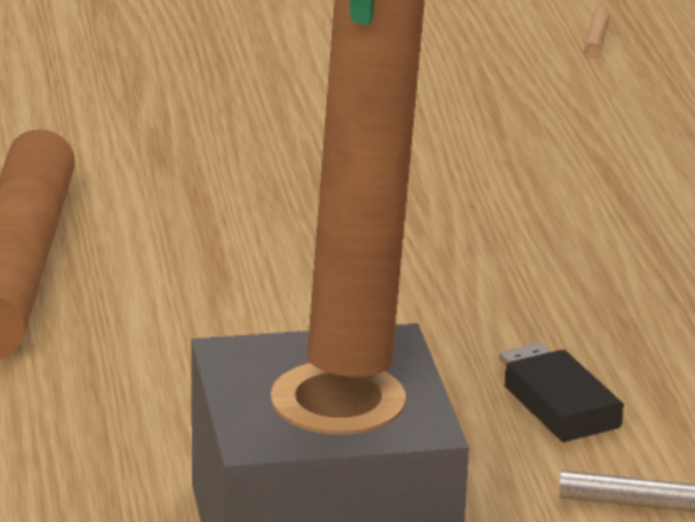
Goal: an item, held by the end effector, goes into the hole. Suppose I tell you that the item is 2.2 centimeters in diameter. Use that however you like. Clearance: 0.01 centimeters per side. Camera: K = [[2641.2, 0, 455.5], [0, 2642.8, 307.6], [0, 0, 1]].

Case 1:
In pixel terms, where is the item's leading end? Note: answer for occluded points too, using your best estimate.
(349, 359)
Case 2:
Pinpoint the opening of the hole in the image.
(338, 394)
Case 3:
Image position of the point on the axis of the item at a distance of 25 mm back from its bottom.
(357, 268)
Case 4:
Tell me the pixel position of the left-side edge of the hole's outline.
(294, 393)
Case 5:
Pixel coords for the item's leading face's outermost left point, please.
(306, 355)
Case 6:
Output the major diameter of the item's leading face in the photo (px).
85 px
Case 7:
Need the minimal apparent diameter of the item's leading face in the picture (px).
33 px
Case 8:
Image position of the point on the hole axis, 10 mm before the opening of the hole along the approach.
(339, 361)
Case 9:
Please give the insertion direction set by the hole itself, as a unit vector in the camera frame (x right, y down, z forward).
[-0.05, 0.87, 0.49]
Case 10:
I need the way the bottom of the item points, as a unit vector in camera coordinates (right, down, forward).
[-0.09, 0.92, 0.37]
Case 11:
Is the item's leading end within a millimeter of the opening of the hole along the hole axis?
no
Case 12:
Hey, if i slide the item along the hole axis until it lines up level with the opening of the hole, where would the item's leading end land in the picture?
(348, 382)
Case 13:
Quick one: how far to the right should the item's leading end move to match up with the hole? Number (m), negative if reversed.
-0.003
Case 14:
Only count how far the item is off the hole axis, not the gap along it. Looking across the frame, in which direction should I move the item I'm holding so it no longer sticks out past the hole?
To the left.
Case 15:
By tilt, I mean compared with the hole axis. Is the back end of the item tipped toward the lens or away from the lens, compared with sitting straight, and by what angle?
Away from the lens, 7°
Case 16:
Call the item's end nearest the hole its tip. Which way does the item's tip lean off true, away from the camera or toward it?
Toward
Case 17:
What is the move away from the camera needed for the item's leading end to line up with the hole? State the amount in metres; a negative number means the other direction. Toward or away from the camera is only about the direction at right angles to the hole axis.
-0.006
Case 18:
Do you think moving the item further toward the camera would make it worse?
No
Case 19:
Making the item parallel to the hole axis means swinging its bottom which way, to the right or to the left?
right
